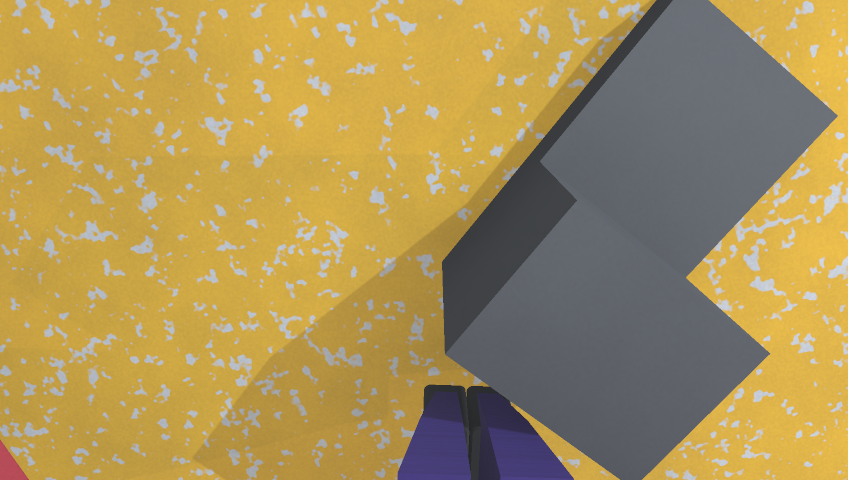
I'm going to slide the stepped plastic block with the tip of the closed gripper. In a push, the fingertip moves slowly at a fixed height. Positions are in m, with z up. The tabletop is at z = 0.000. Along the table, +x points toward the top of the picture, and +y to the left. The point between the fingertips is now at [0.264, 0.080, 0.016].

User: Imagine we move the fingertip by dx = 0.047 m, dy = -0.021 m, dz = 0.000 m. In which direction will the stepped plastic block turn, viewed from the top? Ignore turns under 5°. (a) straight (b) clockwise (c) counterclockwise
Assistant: b

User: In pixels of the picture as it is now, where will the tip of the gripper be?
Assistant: [560, 234]

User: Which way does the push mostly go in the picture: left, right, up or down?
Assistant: up

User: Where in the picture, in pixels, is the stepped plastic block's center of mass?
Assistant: [601, 255]
